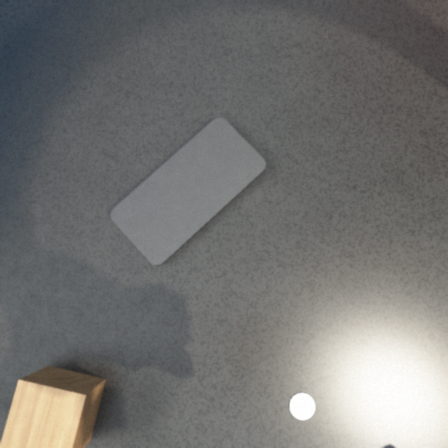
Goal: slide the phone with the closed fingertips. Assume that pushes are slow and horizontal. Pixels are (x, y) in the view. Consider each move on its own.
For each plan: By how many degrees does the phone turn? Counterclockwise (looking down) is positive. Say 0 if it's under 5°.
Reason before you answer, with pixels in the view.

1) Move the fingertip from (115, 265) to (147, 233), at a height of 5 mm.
Center of mass: (189, 190)
Looking along the push, its line passes 2 mm right of the center of mass.
That leaves almost no lever to turn it.
Answer: 0

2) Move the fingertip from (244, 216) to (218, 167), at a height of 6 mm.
Center of mass: (189, 190)
Looking along the push, its line passes 39 mm right of the center of mass.
Pushing on the right turns it counterclockwise.
Answer: 28

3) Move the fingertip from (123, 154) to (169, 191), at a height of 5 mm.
Center of mass: (189, 190)
Looking along the push, its line passes 15 mm right of the center of mass.
Pushing on the right turns it counterclockwise.
Answer: 15

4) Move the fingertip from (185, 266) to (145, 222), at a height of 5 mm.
Center of mass: (189, 190)
Looking along the push, its line passes 57 mm left of the center of mass.
Pushing on the left turns it clockwise.
Answer: -28

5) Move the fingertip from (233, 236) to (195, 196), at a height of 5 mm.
Center of mass: (189, 190)
The line of the push goes through the center of mass.
That leaves almost no lever to turn it.
Answer: 0

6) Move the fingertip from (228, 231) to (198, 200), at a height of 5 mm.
Center of mass: (189, 190)
The line of the push goes through the center of mass.
That leaves almost no lever to turn it.
Answer: 0
